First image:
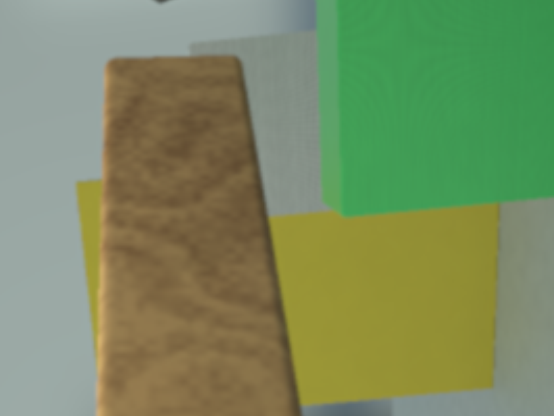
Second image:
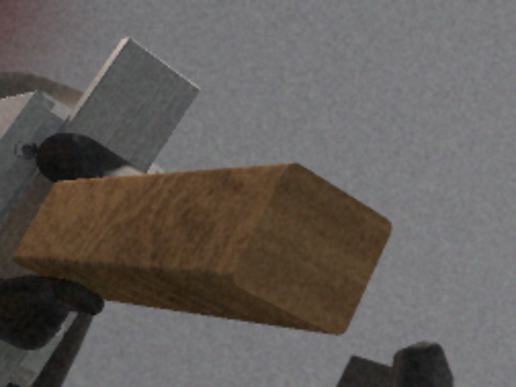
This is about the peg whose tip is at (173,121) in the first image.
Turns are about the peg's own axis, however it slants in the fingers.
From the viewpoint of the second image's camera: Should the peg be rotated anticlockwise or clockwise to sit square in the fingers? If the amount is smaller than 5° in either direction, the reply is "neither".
neither

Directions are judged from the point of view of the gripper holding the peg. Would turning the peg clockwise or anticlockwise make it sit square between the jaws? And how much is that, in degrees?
anticlockwise, 4°

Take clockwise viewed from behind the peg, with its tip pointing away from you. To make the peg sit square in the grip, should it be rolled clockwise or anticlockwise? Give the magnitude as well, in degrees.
anticlockwise, 4°
